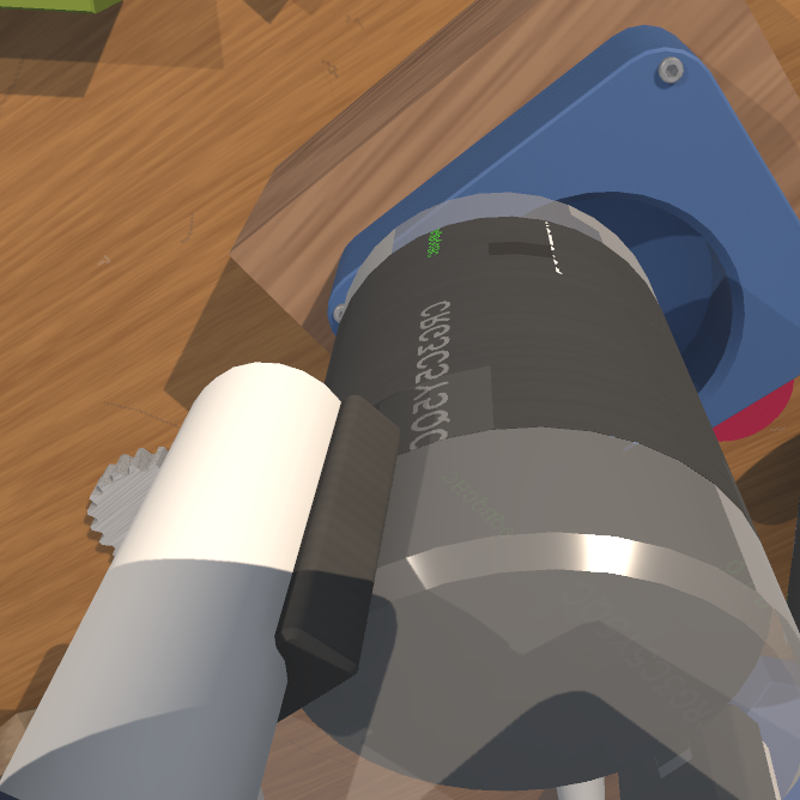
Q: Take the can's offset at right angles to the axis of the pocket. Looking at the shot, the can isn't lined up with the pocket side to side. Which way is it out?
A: Left
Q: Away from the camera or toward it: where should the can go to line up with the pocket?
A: Away from it
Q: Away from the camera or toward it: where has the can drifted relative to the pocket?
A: Toward it
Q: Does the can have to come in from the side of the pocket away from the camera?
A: No
